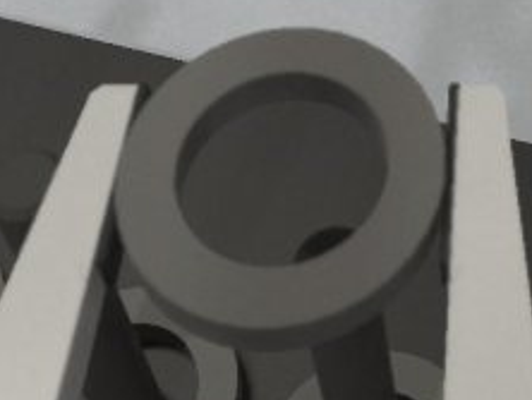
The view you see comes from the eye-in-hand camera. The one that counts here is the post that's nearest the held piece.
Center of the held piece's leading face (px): (286, 191)
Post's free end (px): (332, 260)
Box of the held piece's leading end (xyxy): [124, 56, 443, 352]
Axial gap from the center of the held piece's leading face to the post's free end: 15.5 mm
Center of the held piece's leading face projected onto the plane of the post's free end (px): (305, 275)

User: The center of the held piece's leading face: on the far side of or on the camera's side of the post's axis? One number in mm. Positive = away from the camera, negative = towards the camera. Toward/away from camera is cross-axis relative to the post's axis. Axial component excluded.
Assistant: -0.6

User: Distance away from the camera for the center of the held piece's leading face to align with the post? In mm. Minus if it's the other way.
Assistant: +0.6
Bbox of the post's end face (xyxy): [300, 230, 364, 292]

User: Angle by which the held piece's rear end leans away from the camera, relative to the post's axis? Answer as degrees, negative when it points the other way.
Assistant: -1

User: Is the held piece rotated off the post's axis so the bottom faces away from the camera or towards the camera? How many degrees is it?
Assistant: Away, 1°
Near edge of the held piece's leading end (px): (317, 345)
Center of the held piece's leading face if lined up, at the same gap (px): (316, 177)
